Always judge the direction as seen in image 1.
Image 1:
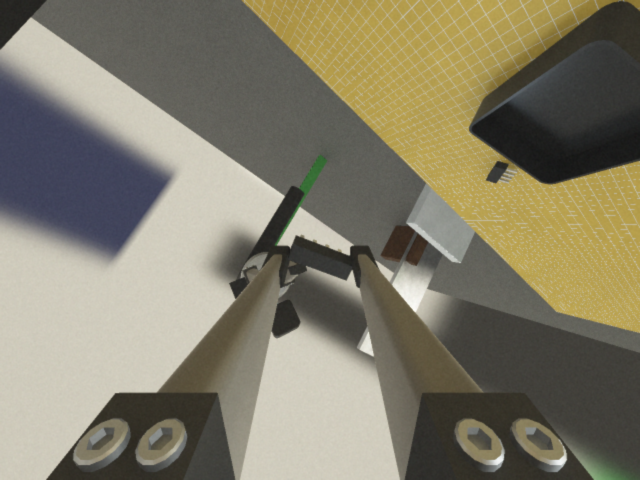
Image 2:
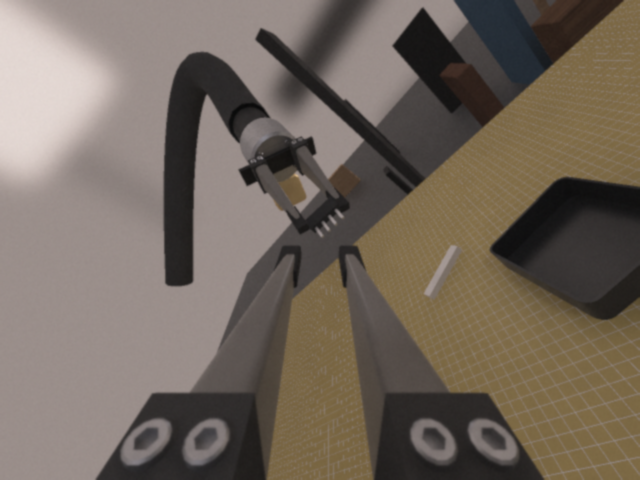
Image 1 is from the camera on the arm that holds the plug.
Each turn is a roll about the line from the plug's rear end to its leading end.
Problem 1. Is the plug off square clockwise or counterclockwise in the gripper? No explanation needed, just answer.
Clockwise
